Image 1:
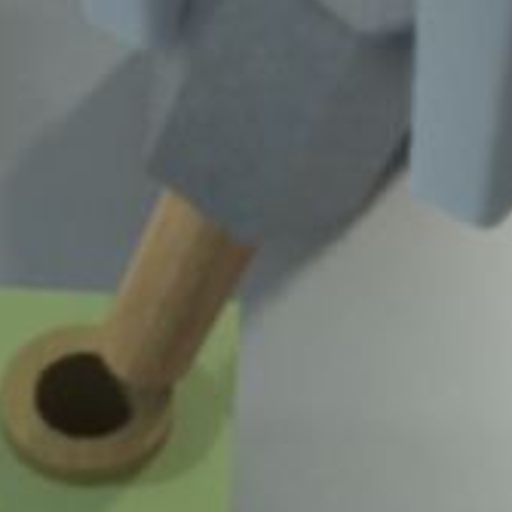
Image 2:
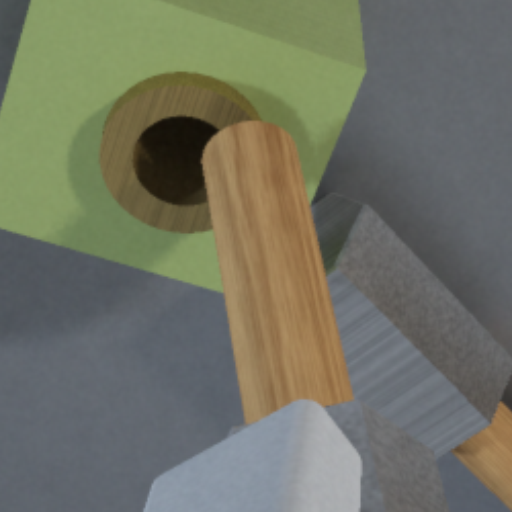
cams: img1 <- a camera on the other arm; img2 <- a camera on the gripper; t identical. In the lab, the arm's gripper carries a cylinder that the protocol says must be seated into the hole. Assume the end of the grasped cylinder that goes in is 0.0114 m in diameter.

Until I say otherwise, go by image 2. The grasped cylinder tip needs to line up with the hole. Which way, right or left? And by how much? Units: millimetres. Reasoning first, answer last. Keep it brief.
Tip at (249, 158), hole at (183, 161)
Gap along the axis ≈ 3.8 mm
Pushed straight in, it lands at (250, 143)
Its miss has a component of 65.1 px right
Scale that way ≈ 8.3 px/mm
Offset = 65.1 / 8.3 = 7.8 mm
Answer: left, 7.8 mm
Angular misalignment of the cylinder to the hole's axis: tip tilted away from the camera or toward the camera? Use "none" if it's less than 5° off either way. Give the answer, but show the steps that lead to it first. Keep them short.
Tip at (249, 158)
30 mm back along its center line: (286, 344)
If it were straight, that would be at (245, 297)
The difference has a component of 49.9 px away from the camera
At about 7.89 px/mm, that's 49.9 / 7.89 = 6.3 mm
Its rear end leans asin(6.3 / 30) = 12° that way, so its tip points toward the camera
Answer: toward
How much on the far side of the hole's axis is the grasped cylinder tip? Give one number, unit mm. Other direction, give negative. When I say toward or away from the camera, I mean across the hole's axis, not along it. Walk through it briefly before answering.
Image 2: tip at (249, 158), hole at (183, 161)
Image 1: tip at (147, 343), hole at (86, 395)
Let g be the gap along the axis, d the offset away from image 2's camera, and s the offset to the right in image 2
s ≈ 7.8 mm
In image 2 it looks -1.4 mm out along the axis: 0.48 g + 0.88 d - 0.04 s = -1.4
In image 1 it looks 6.0 mm out along the axis: 0.57 g - 0.81 d + 0.15 s = 6.0
Solving: g = 3.8 mm, d = -3.3 mm
Answer: -3.3
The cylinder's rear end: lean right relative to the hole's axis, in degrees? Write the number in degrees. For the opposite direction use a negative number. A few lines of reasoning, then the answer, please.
Tip at (249, 158)
30 mm back along its center line: (286, 344)
If it were straight, that would be at (245, 297)
The difference has a component of 45.5 px right
At about 9.57 px/mm, that's 45.5 / 9.57 = 4.8 mm
Its rear end leans asin(4.8 / 30) = 9° that way, so its tip points left
Answer: 9
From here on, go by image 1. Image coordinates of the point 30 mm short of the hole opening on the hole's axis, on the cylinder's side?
(86, 232)
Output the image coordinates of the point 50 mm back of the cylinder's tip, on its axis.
(260, 124)
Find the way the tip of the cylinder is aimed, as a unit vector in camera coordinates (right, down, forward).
[-0.19, 0.32, 0.93]
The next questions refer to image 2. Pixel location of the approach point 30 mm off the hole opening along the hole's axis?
(169, 297)
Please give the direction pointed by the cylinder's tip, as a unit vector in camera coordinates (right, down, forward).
[-0.19, -0.74, 0.64]
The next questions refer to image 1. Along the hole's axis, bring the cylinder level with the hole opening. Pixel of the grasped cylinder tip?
(147, 362)
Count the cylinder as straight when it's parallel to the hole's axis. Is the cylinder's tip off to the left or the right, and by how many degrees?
The left, 11°
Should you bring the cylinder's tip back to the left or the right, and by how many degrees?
The right, 11°
